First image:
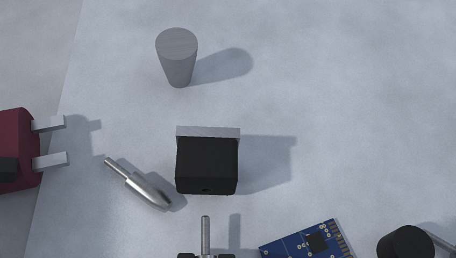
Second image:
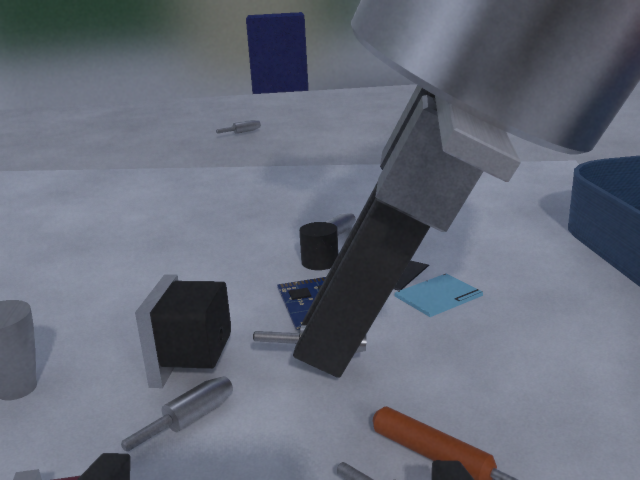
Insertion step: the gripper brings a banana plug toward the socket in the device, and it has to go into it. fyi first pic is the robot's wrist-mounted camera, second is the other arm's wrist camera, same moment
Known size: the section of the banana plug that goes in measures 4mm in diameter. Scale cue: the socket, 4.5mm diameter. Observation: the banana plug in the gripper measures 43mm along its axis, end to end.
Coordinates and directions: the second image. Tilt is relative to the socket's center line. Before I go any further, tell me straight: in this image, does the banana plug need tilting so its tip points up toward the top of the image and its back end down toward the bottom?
No
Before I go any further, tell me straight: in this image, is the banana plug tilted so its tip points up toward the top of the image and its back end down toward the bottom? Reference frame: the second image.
Yes
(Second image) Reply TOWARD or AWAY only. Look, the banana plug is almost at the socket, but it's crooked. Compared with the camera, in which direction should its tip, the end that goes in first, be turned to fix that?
AWAY
